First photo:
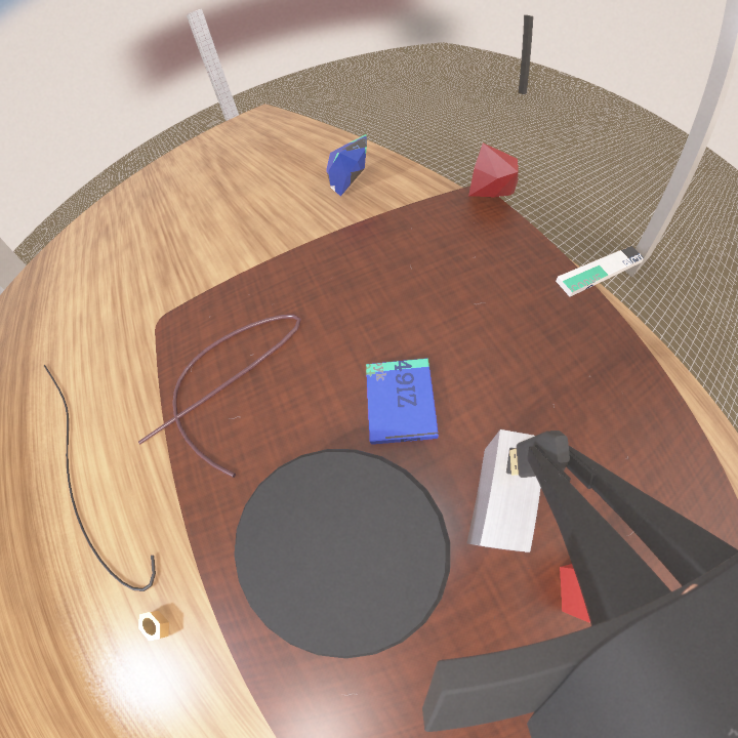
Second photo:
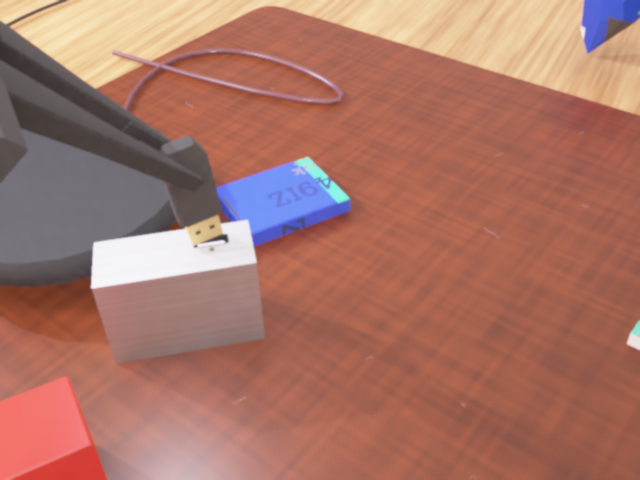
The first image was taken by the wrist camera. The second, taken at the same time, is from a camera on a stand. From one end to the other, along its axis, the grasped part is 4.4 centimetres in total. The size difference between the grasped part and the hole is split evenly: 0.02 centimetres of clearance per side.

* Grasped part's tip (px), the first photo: [514, 462]
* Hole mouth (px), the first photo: [513, 461]
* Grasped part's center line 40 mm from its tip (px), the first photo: [557, 450]
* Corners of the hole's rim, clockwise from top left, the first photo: [510, 447], [519, 449], [516, 474], [506, 472]
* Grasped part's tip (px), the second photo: [206, 236]
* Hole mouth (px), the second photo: [210, 240]
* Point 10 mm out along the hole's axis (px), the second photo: [207, 219]
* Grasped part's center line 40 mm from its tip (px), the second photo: [180, 154]
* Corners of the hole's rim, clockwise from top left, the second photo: [193, 238], [226, 233], [228, 242], [194, 247]
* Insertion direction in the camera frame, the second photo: [0.03, 0.76, 0.65]
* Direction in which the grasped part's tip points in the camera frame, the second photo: [0.09, 0.65, 0.76]
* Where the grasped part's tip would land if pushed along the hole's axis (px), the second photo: [207, 241]
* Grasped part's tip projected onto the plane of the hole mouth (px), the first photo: [513, 463]
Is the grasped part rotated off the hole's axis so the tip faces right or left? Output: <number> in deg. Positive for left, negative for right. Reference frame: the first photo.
7
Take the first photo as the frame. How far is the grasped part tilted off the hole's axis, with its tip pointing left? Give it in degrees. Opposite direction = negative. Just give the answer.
7
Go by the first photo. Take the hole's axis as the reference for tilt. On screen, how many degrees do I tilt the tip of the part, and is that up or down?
7°, down
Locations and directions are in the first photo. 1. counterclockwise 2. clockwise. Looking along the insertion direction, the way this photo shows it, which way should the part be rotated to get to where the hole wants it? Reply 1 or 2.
2
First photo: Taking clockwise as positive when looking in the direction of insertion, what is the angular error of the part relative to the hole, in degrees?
-15°
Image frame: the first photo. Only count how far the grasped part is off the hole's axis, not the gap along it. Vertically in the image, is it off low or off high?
Low
